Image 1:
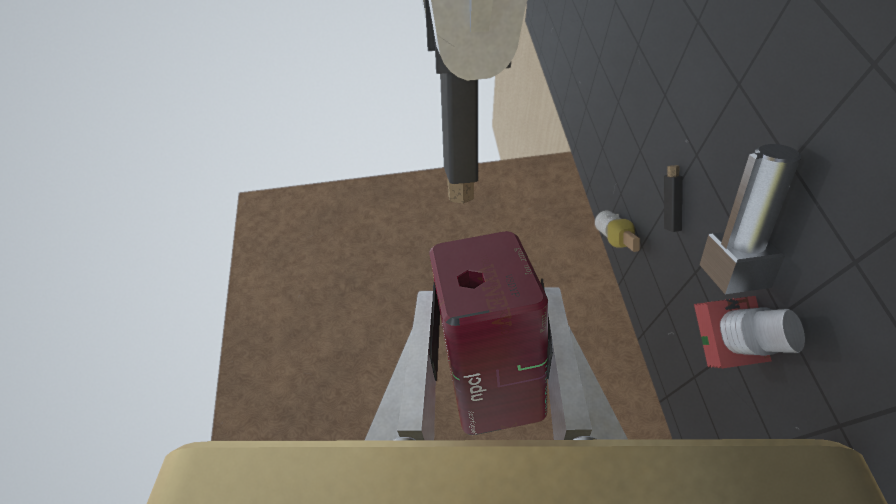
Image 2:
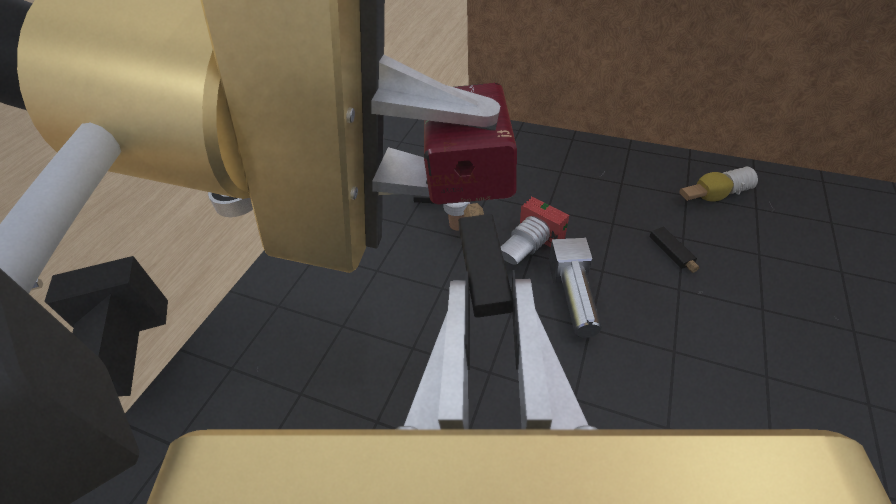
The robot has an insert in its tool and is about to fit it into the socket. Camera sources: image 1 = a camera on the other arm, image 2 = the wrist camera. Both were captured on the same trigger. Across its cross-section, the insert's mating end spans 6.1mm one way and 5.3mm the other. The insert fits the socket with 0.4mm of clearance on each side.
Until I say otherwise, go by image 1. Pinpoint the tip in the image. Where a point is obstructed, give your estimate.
(460, 197)
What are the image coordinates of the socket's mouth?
(471, 278)
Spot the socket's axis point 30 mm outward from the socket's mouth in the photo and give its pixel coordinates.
(458, 169)
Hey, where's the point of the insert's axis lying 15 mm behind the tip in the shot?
(459, 131)
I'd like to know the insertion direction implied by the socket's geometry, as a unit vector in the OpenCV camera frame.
[0.12, 0.79, 0.60]
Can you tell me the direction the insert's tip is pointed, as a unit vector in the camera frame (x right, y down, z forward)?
[0.03, 0.85, 0.53]
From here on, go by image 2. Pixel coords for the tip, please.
(473, 209)
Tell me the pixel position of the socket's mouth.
(464, 168)
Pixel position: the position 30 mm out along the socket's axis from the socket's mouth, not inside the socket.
(469, 225)
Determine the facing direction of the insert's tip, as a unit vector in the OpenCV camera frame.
[-0.11, -0.76, 0.63]
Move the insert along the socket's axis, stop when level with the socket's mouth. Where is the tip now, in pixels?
(468, 168)
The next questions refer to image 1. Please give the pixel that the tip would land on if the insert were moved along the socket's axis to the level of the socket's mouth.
(470, 275)
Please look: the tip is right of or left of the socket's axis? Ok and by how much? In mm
0.2 mm left
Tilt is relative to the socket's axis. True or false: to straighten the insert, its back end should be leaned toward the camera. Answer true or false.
true
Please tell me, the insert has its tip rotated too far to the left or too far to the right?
Too far to the left.
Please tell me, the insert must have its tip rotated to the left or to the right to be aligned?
To the right.
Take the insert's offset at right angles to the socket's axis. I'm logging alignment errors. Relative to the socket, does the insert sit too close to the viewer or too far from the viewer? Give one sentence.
It sits too far from the viewer.
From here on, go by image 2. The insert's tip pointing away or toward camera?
toward
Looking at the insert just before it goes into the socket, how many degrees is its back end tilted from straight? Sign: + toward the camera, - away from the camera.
-6°
